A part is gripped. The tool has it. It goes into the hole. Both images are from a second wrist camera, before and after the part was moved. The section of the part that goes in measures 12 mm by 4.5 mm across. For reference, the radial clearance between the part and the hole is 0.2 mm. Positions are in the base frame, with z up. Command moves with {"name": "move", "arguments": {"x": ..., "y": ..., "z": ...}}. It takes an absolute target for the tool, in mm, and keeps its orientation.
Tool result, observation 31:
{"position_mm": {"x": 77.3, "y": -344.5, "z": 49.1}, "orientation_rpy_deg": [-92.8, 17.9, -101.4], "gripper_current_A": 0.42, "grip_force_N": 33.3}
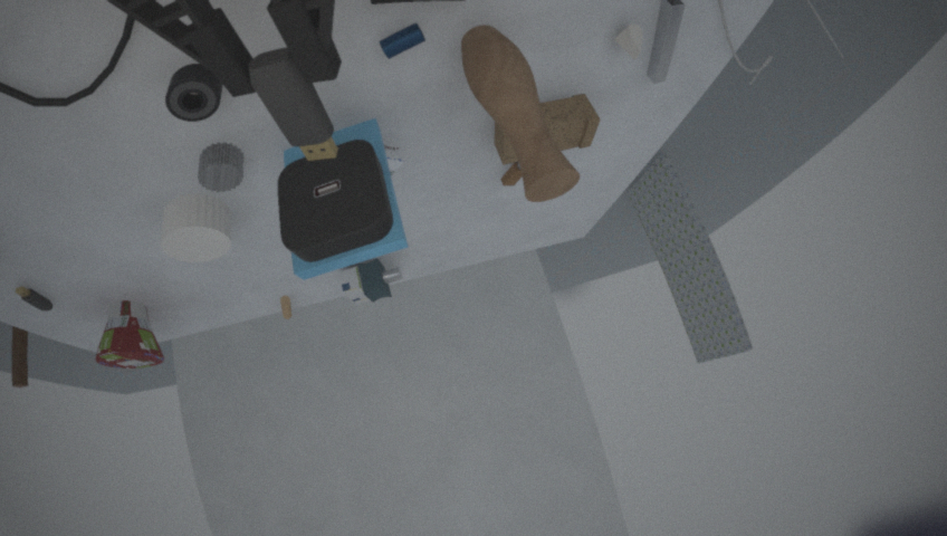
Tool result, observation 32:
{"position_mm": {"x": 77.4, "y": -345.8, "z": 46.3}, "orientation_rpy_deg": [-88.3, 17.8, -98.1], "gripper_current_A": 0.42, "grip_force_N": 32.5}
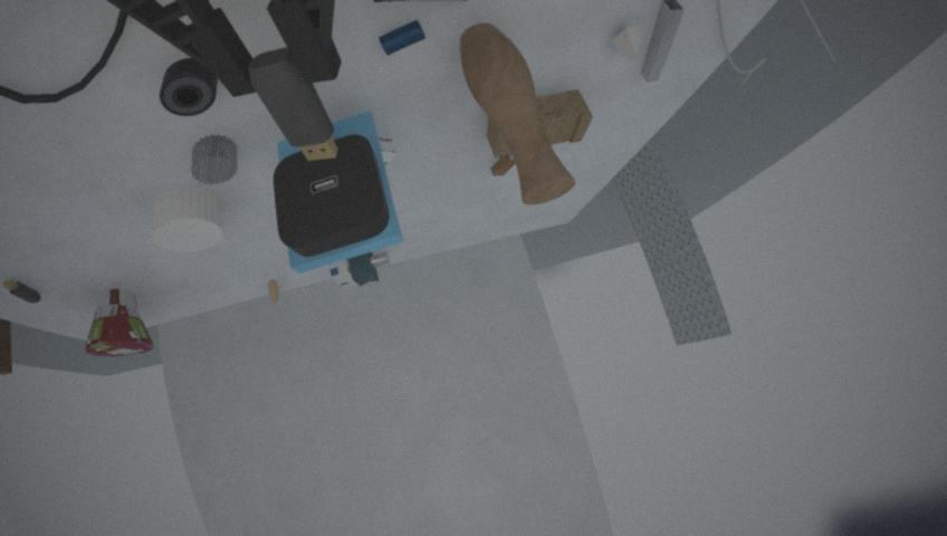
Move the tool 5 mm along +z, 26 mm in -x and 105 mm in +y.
{"name": "move", "arguments": {"x": 51.4, "y": -240.8, "z": 51.3}}
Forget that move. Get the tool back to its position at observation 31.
{"name": "move", "arguments": {"x": 77.3, "y": -344.5, "z": 49.1}}
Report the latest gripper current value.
0.42 A
